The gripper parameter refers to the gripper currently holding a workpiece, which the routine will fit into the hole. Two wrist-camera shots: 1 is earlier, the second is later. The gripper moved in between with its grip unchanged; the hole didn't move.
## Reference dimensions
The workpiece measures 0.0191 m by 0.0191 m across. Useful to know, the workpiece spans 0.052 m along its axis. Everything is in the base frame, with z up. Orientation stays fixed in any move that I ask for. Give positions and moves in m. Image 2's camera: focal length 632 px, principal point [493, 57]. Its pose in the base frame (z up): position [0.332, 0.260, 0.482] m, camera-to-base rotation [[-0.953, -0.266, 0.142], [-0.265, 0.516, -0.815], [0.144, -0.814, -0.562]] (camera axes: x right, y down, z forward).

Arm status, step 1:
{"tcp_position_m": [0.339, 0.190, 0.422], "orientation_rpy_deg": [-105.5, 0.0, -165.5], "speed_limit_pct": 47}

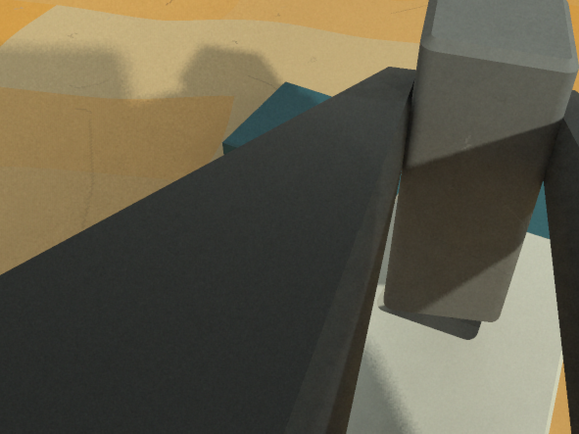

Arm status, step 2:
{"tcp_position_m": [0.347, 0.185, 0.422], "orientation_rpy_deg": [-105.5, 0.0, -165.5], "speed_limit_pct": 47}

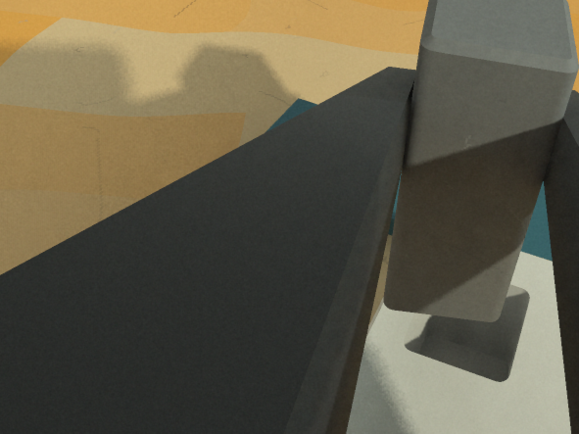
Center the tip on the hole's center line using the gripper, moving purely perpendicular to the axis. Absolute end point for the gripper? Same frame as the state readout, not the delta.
[0.341, 0.184, 0.422]
